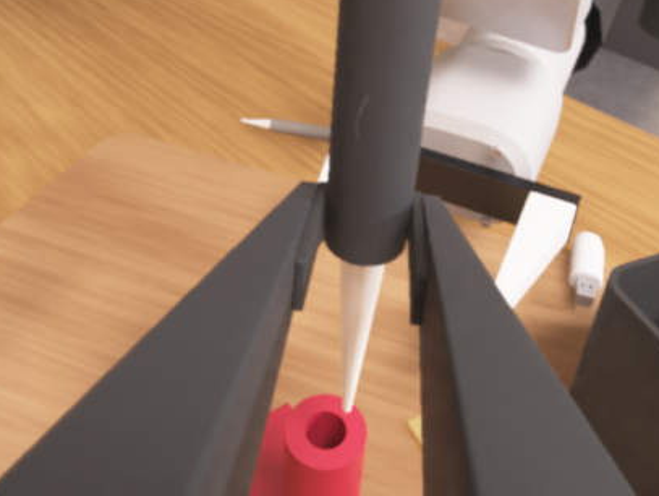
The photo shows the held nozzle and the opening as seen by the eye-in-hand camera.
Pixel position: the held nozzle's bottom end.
[346, 408]
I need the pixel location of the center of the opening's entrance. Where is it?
[325, 430]
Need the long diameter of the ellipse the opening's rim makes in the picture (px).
42 px
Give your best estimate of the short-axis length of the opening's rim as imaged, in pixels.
38 px
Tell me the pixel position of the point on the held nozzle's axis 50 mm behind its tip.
[362, 255]
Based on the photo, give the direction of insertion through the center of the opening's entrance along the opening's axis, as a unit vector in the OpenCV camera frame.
[-0.06, 0.85, 0.52]
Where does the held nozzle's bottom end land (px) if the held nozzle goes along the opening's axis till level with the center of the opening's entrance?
[342, 453]
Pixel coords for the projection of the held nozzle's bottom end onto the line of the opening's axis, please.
[329, 385]
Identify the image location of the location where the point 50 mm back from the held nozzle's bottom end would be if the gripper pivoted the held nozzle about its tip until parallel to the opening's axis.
[360, 256]
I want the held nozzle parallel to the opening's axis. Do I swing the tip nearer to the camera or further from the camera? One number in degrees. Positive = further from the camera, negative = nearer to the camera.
0
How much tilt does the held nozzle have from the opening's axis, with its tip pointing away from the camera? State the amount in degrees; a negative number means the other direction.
0
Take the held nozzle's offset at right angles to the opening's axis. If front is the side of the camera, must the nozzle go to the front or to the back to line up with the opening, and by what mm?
To the back, 6.0 mm.
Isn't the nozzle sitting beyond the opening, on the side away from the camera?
No
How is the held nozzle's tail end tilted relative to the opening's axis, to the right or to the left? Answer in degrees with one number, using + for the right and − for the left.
0
